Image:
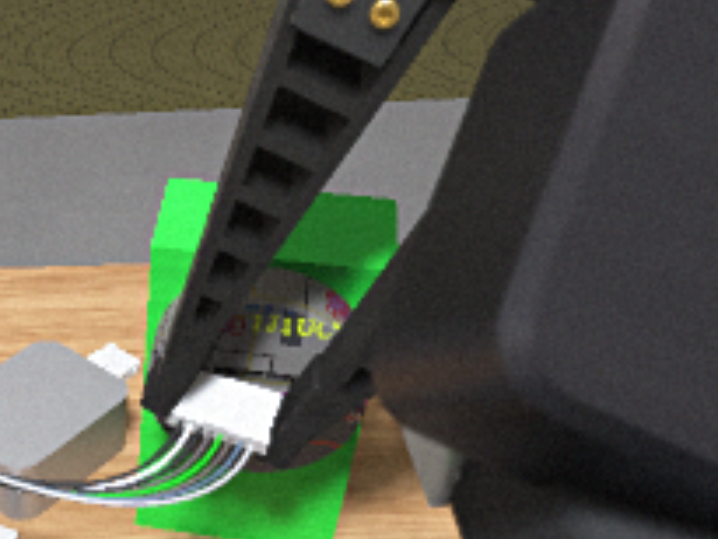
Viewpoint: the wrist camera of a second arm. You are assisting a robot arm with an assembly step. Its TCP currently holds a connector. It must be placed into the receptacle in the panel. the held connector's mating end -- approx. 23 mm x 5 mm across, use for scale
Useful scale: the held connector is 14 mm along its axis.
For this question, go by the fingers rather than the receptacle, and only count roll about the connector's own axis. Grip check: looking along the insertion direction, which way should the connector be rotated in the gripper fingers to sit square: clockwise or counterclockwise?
Clockwise

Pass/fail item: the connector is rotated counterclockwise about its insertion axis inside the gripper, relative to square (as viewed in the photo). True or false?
True

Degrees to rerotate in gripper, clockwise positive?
+21°

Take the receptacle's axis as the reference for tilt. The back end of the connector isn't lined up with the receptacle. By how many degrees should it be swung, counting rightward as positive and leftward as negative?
+12°

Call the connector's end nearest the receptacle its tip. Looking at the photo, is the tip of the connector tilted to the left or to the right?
To the right.

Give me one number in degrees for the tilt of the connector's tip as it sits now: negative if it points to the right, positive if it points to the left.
-12°

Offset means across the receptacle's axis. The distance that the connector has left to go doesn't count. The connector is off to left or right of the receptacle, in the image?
Left

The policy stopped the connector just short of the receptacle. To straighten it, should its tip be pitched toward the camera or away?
Its tip should be pitched away from the camera.
